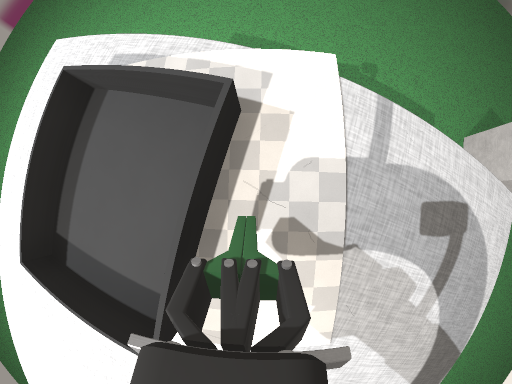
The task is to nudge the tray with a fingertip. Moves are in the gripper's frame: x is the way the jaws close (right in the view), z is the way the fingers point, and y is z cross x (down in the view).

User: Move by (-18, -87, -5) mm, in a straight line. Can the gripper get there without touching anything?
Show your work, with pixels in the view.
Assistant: Path of the gripper's tip: (247, 231) to (199, 81)
Height above the table: 26 mm to 77 mm
Nothing is in the way.
Answer: Yes

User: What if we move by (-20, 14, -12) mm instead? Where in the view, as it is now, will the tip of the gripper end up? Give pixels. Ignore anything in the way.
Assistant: (214, 259)
